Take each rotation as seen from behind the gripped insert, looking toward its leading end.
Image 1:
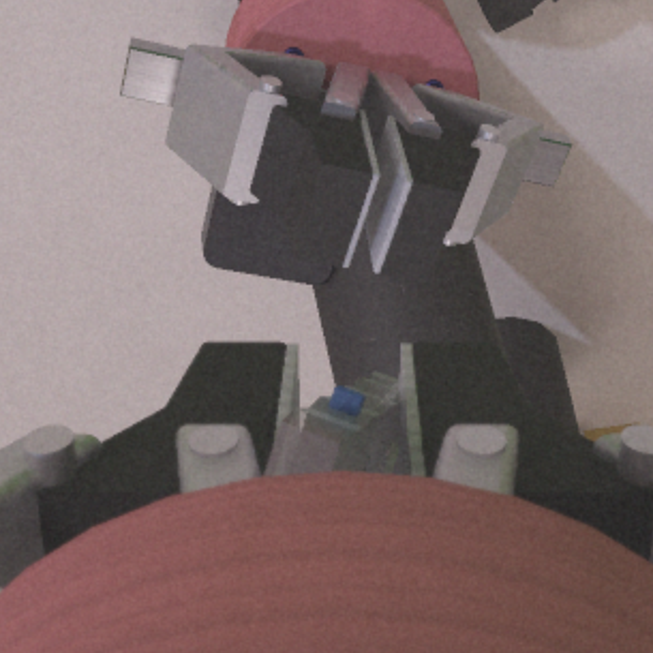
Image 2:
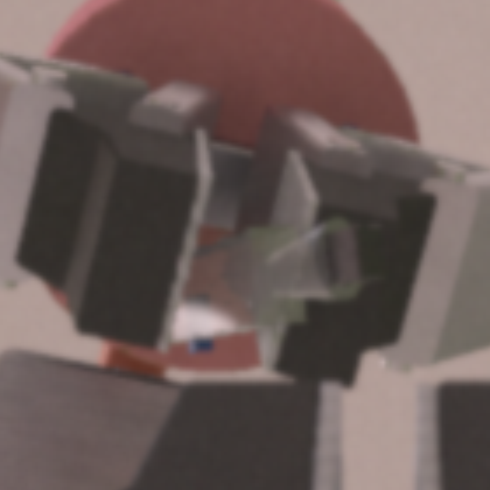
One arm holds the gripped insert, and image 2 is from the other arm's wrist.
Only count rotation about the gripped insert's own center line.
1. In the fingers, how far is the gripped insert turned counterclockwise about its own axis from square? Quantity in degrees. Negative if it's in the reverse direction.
-18
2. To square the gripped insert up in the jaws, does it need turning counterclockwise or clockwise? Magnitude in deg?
18° counterclockwise
